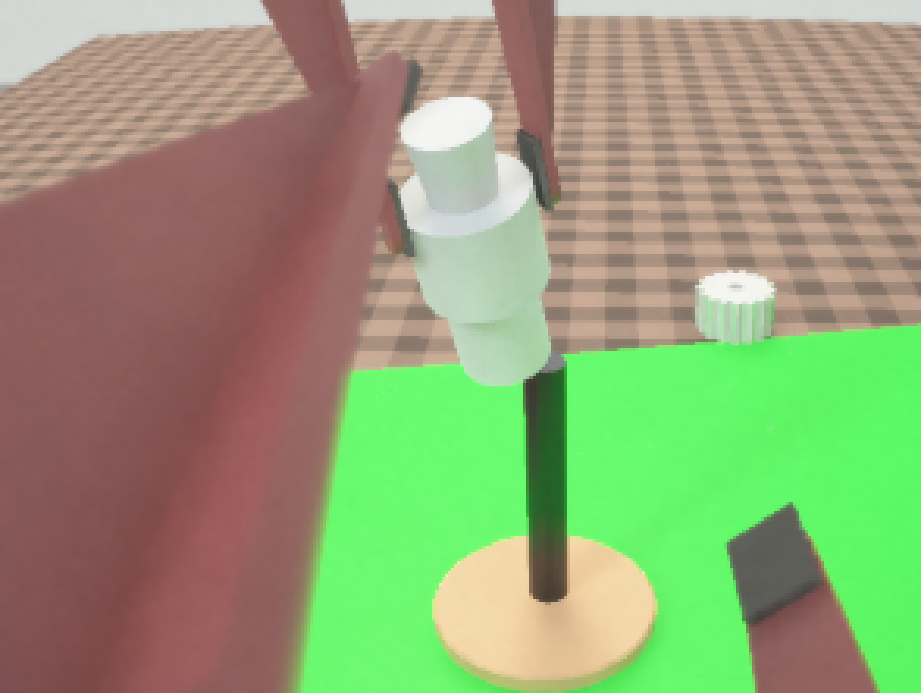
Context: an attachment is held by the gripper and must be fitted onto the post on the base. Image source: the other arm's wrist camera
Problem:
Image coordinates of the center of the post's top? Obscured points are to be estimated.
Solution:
(544, 361)
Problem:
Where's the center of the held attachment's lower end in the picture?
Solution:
(506, 353)
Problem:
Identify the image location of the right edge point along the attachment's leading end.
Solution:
(551, 346)
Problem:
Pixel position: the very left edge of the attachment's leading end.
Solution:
(461, 359)
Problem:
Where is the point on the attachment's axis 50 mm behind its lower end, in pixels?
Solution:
(461, 184)
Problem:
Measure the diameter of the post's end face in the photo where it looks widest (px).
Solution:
44 px
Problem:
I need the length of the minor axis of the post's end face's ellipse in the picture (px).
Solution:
21 px
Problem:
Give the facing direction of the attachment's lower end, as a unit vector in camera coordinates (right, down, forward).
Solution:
[0.18, 0.71, 0.68]
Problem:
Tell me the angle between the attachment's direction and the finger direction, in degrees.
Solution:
16°
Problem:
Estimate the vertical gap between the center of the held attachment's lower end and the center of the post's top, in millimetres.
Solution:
4.2 mm
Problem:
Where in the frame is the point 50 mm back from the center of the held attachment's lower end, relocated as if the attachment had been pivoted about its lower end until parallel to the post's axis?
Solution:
(498, 150)
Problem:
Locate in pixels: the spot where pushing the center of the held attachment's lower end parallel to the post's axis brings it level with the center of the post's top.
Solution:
(506, 368)
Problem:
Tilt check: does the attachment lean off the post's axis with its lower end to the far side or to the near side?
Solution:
far side
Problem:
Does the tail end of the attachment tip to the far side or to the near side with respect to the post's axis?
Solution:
near side
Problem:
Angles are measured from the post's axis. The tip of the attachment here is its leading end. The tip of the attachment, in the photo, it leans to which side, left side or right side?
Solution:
right
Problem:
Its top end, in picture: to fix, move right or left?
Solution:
right
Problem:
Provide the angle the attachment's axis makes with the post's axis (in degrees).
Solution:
19°
